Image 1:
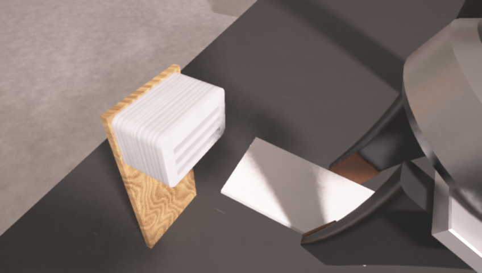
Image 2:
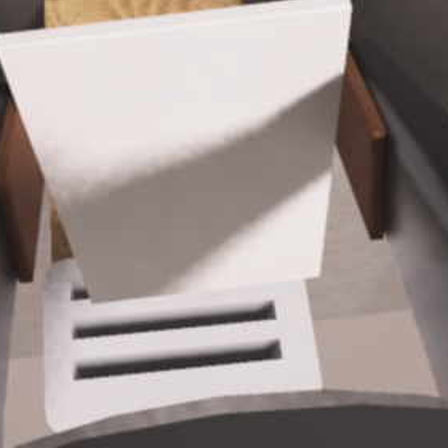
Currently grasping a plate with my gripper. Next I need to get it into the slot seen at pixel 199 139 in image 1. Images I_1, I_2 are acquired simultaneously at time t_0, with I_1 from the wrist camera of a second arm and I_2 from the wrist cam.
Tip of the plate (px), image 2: (205, 285)
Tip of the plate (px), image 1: (239, 162)
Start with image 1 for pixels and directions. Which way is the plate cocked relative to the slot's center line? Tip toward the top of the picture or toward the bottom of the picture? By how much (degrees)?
2° up
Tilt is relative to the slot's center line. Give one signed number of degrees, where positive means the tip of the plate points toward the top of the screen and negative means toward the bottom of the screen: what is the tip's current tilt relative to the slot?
2
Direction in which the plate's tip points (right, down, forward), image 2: [0.06, 0.61, 0.79]
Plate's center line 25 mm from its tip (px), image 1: (279, 182)
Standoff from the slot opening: 32.0 mm
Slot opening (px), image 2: (174, 319)
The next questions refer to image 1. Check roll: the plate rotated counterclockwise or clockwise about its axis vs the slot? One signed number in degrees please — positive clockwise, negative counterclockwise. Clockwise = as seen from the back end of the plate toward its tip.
0
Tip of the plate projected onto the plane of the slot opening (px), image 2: (199, 324)
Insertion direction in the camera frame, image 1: [-0.87, -0.35, 0.36]
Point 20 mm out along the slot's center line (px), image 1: (226, 150)
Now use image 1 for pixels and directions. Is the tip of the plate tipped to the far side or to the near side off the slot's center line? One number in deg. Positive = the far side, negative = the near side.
-10
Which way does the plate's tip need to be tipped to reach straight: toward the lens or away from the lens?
Away from the lens, by 10°.
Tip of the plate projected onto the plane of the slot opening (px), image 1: (193, 142)
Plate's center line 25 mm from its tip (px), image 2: (197, 224)
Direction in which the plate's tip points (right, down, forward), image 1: [-0.89, -0.41, 0.20]
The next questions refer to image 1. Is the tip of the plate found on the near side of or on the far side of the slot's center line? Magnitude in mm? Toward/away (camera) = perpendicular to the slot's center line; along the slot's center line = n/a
4.9 mm to the near side
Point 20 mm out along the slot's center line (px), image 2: (175, 295)
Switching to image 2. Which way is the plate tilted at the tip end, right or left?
Right
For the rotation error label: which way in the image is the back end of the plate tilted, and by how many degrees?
Left, 5°
